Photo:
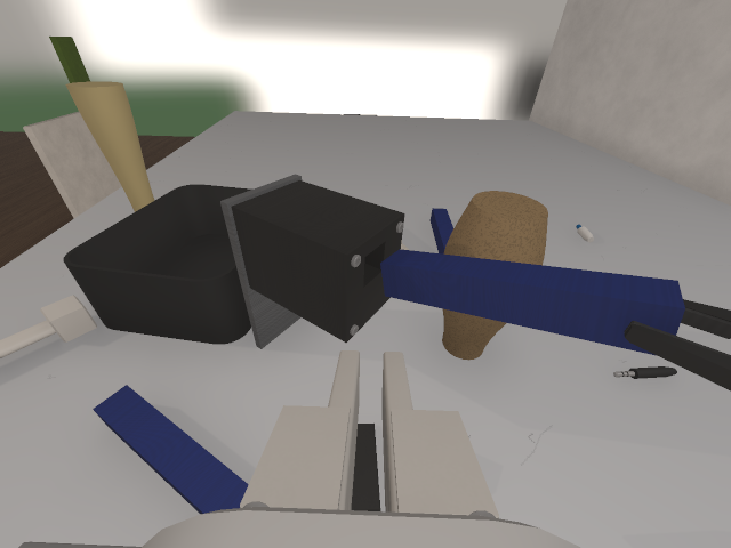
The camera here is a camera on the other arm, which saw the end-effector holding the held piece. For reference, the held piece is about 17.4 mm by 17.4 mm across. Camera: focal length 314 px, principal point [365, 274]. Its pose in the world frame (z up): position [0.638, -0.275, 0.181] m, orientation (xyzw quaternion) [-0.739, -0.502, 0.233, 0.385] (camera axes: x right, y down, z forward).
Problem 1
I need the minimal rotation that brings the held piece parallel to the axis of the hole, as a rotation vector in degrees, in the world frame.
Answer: [-8, 13, 1]
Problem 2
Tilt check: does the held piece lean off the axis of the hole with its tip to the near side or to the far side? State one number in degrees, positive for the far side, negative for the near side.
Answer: 10.1
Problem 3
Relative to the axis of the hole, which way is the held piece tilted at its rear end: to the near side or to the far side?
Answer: near side
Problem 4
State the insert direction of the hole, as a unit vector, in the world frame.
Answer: [-0.84, -0.54, 0.00]
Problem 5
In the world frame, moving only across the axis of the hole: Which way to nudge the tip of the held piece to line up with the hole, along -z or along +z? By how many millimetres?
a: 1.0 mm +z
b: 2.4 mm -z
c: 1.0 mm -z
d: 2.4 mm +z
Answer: d
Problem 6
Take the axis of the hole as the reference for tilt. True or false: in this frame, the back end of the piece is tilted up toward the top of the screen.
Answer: True
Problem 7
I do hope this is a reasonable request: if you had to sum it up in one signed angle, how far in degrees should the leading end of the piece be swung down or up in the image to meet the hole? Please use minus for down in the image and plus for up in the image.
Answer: +11.5°
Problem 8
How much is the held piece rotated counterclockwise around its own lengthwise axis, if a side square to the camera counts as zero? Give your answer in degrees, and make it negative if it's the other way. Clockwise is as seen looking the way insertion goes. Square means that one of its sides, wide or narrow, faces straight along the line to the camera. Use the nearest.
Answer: 30.0
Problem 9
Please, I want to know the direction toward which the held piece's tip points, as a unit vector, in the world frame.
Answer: [-0.82, -0.52, -0.26]
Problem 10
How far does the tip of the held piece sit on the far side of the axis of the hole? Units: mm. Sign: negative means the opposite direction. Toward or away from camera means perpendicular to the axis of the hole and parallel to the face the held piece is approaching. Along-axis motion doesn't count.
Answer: 3.5
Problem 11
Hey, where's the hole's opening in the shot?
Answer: [374, 264]
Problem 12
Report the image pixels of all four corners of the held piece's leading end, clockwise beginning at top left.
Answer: [380, 263], [399, 249], [402, 280], [384, 296]
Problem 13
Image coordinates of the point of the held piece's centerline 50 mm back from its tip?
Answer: [499, 289]
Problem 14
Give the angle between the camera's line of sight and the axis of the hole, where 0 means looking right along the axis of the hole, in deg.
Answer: 65.2°
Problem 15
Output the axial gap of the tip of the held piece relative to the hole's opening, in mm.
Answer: 8.9 mm
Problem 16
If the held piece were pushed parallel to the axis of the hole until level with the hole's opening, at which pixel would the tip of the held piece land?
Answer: [377, 265]
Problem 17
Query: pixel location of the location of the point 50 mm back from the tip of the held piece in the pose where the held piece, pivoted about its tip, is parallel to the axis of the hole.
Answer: [494, 315]
